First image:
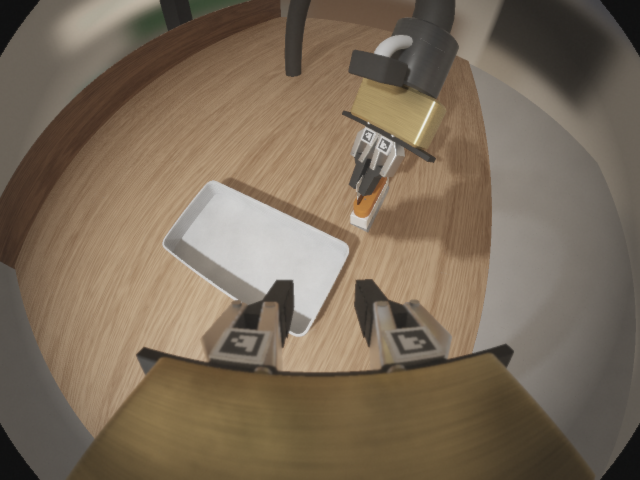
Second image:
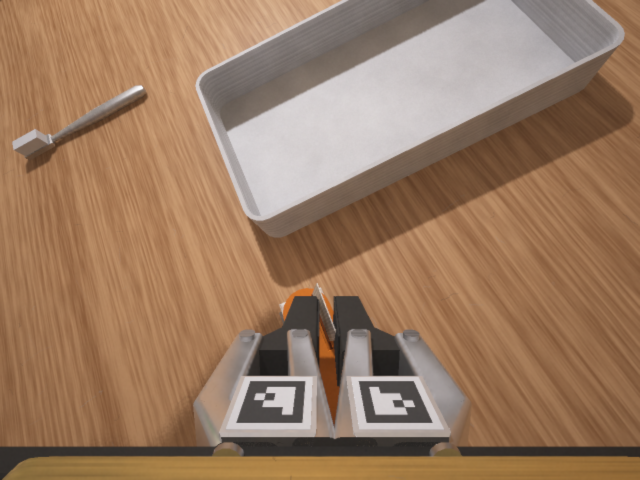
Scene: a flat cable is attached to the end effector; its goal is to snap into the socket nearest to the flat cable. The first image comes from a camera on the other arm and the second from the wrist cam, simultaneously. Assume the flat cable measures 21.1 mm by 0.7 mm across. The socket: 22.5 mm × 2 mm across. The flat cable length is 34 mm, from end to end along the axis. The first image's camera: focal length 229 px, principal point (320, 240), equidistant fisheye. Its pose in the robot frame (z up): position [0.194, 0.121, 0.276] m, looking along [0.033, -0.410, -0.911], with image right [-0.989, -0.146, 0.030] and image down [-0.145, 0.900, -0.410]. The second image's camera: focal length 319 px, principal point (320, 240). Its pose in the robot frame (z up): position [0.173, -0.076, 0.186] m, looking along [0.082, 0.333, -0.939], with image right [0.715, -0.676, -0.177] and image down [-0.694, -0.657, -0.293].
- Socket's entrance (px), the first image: (362, 198)
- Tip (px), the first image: (360, 199)
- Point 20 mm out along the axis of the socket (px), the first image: (362, 188)
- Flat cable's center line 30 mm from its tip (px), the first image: (360, 181)
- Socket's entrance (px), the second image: (321, 325)
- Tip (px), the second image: (319, 318)
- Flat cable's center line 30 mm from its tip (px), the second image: (326, 311)
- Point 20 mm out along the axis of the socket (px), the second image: (321, 319)
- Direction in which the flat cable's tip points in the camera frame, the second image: [-0.09, 0.32, 0.94]
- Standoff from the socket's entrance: 1.0 mm
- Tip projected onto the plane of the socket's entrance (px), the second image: (319, 319)
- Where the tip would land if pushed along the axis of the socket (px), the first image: (360, 200)
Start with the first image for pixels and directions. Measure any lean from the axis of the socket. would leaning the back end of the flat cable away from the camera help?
no
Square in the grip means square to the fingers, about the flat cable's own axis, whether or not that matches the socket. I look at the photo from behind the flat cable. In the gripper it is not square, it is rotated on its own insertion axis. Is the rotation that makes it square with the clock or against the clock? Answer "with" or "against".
with
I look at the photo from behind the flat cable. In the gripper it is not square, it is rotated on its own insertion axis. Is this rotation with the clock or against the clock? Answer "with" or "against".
against
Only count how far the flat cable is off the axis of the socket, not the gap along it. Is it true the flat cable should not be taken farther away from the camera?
No
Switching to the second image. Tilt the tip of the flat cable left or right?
Right
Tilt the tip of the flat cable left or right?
Right
